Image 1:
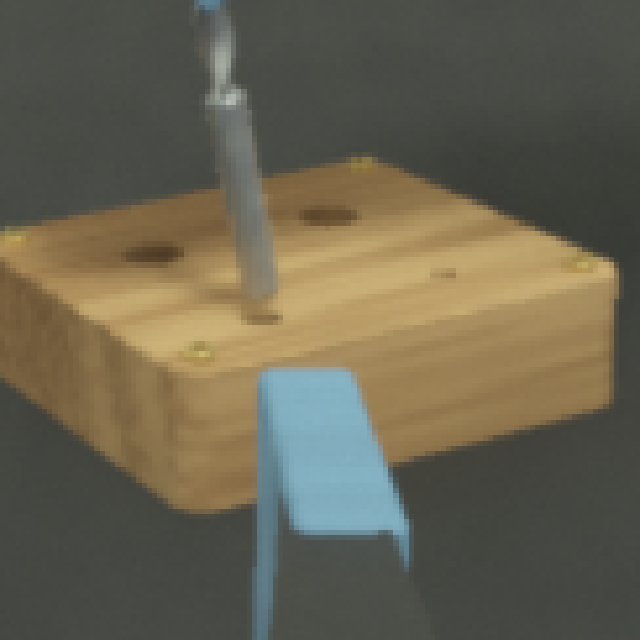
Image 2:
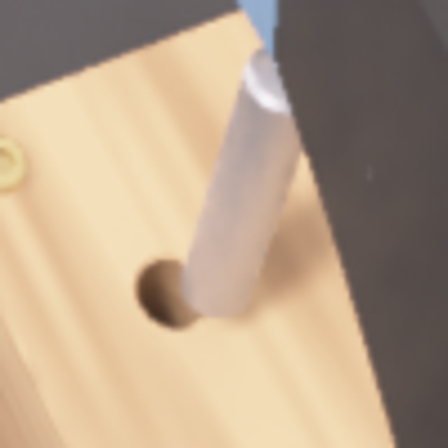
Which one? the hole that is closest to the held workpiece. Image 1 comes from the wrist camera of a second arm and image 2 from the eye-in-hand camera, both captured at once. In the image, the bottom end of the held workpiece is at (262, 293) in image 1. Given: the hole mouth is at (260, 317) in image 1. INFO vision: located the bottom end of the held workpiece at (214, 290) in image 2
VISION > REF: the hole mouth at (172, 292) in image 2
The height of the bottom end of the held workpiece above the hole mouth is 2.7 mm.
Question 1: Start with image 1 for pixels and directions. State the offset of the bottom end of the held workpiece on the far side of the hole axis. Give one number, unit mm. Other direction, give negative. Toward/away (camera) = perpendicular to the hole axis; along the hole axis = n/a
3

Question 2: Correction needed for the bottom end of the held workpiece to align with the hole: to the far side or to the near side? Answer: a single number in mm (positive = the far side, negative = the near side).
-3

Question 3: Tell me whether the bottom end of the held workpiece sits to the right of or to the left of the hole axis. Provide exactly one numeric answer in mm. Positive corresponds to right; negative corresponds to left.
0

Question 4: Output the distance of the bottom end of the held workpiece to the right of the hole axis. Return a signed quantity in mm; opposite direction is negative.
0

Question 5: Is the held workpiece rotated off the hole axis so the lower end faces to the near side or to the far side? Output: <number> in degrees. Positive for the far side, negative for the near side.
4

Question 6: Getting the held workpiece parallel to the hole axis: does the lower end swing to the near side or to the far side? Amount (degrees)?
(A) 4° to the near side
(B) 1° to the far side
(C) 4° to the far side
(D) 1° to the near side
A

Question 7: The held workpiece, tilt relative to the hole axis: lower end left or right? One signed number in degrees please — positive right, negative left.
9

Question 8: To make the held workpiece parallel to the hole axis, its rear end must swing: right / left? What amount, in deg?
9° right
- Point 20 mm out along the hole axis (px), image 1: (258, 187)
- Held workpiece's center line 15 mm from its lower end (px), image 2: (246, 195)
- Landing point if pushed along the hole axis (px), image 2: (206, 301)
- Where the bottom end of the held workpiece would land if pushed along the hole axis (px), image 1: (262, 310)
